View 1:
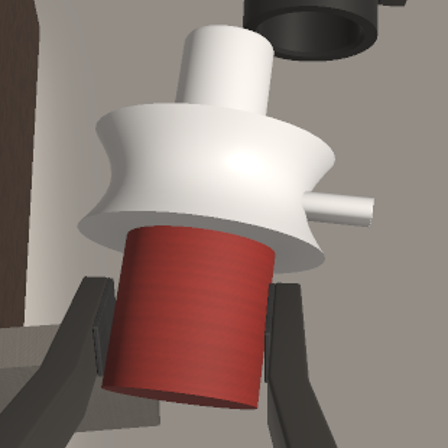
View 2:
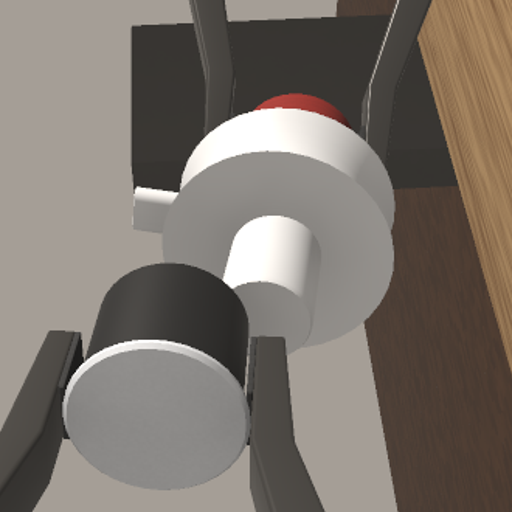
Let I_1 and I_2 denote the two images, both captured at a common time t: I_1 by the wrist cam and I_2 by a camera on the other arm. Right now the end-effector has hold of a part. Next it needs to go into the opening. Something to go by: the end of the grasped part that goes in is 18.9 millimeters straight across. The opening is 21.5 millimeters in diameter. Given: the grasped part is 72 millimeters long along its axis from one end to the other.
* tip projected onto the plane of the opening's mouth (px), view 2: (262, 329)

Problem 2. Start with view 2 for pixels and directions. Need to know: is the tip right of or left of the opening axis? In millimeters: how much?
right, 17 mm

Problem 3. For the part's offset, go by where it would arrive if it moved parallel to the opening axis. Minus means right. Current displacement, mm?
-17 mm
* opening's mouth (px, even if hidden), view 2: (173, 326)

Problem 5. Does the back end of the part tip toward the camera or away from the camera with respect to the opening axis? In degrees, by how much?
toward, 0.9°

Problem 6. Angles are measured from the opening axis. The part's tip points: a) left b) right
a

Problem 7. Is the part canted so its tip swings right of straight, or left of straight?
Left
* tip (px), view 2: (263, 320)
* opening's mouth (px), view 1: (309, 35)
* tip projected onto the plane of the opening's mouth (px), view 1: (230, 31)
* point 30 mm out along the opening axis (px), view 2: (189, 242)
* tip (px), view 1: (229, 44)
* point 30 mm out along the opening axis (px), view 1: (306, 172)
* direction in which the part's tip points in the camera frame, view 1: [0.12, -0.94, 0.33]

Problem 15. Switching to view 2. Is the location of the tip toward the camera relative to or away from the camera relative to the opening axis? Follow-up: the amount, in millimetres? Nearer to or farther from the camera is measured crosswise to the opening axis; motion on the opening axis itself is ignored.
toward, 2 mm

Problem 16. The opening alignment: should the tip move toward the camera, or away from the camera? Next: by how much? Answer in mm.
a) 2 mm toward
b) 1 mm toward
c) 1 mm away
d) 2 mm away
d
